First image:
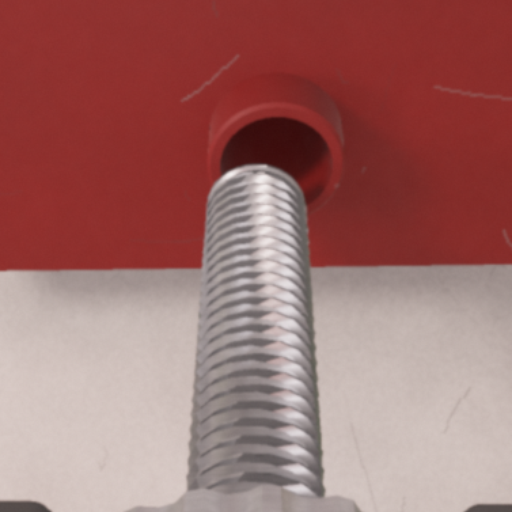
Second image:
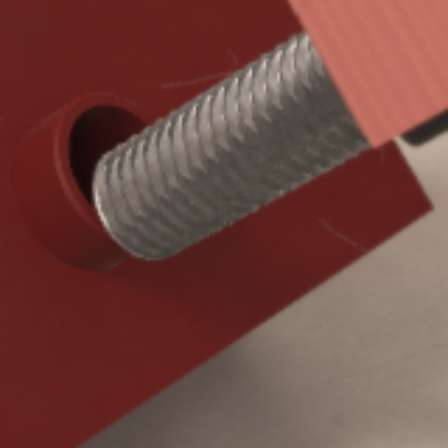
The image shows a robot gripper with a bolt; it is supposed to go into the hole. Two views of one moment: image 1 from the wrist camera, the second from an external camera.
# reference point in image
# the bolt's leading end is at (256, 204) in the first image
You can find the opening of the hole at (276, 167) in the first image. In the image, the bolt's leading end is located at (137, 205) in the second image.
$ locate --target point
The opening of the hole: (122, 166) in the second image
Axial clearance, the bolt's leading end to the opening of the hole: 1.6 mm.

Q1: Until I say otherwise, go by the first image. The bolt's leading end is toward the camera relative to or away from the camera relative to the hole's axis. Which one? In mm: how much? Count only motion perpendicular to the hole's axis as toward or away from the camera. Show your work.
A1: The first image: tip at (256, 204), hole at (276, 167)
The second image: tip at (137, 205), hole at (122, 166)
Let g be the gap along the axis, d the offset away from the first image's camera, and s the offset to the right in the first image
s ≈ -2.4 mm
In the first image it looks 4.2 mm out along the axis: 0.54 g + 0.84 d + 0.02 s = 4.2
In the second image it looks -0.7 mm out along the axis: 0.71 g - 0.03 d + 0.7 s = -0.7
Solving: g = 1.6 mm, d = 4.1 mm
=> away, 4.1 mm
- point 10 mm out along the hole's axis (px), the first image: (277, 218)
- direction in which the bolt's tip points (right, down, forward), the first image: [0.02, -0.71, 0.70]
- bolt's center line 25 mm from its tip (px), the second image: (310, 104)
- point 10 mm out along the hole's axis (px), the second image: (186, 127)
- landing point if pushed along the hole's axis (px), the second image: (127, 211)
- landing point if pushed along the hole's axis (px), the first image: (256, 197)
